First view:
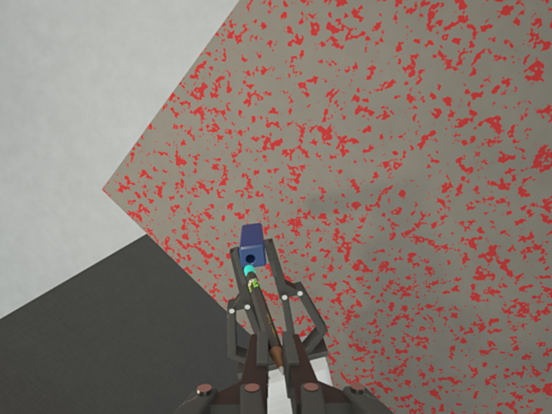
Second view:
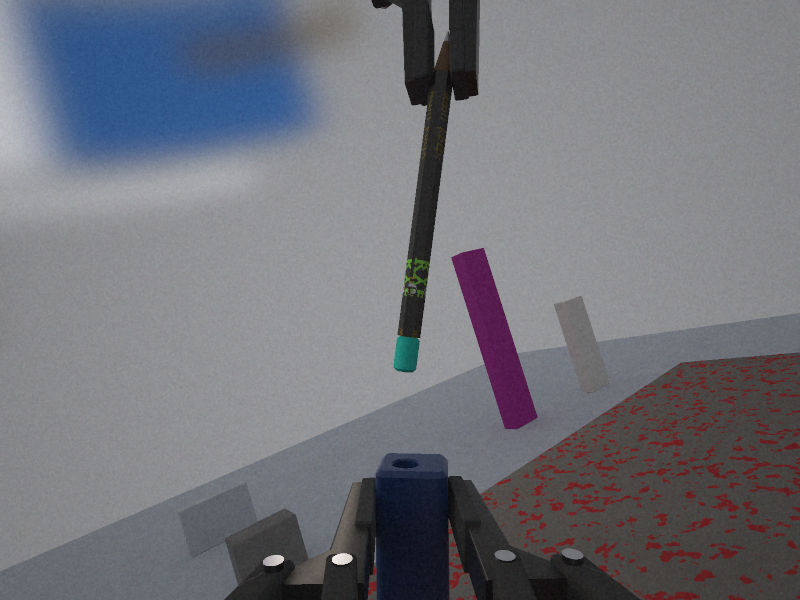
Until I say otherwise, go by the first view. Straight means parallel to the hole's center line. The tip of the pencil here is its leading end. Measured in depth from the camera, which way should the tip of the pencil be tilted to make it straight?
Toward the camera
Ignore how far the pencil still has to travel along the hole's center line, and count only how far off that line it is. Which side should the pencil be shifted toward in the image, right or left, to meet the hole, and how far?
Right, 1.1 mm
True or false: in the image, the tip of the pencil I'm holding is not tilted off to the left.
False
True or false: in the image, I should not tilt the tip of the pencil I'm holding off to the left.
True
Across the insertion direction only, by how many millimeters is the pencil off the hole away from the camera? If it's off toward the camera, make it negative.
-4.0 mm
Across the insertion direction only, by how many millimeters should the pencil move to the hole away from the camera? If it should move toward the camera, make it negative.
+4.0 mm
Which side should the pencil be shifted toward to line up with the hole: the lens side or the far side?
the far side
